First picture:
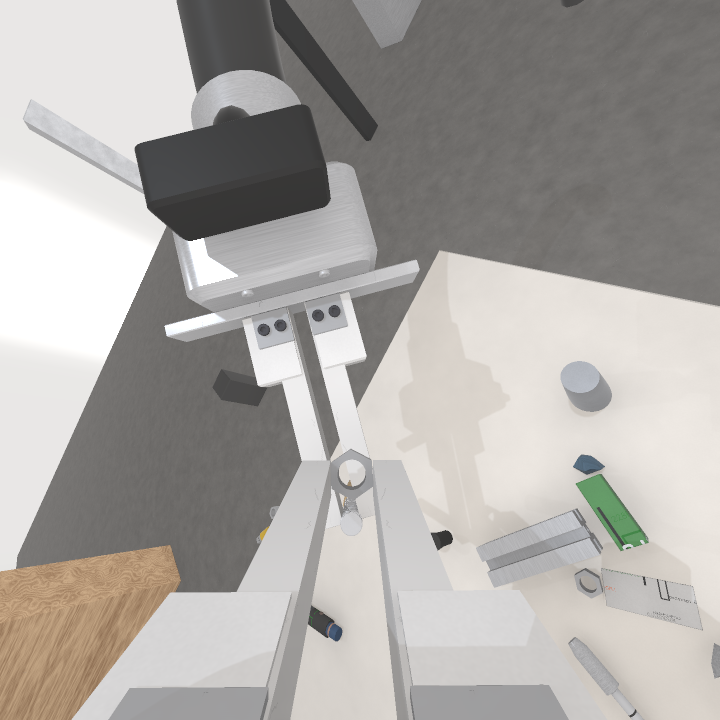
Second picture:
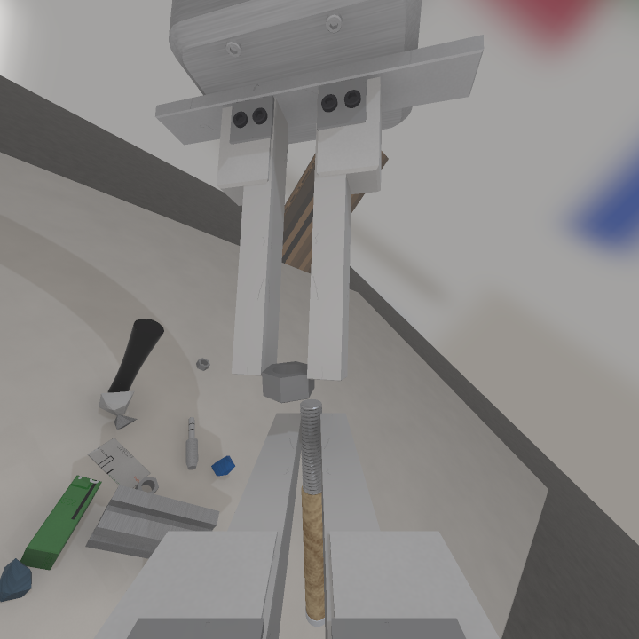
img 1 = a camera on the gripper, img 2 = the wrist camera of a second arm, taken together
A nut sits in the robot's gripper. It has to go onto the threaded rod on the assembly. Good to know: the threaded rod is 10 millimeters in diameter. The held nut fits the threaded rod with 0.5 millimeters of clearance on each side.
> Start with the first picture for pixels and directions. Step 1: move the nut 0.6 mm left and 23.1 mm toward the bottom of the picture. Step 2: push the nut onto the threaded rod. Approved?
Yes. It's already straight, so go ahead.
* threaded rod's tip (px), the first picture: (351, 524)
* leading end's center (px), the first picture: (352, 472)
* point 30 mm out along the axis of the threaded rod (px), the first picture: (349, 548)
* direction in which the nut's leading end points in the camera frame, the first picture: [0.00, 0.23, 0.97]
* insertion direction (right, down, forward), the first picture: [0.00, 0.23, 0.97]
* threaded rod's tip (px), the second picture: (310, 403)
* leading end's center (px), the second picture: (289, 392)
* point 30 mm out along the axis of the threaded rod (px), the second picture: (308, 335)
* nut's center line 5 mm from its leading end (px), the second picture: (289, 378)
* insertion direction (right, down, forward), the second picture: [0.03, 0.99, 0.13]
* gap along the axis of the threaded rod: 14.5 mm
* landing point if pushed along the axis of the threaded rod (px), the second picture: (291, 430)
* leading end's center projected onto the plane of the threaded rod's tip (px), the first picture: (352, 468)
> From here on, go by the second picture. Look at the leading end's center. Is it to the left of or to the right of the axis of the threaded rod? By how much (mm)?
left, 8.1 mm
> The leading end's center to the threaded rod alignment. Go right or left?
right
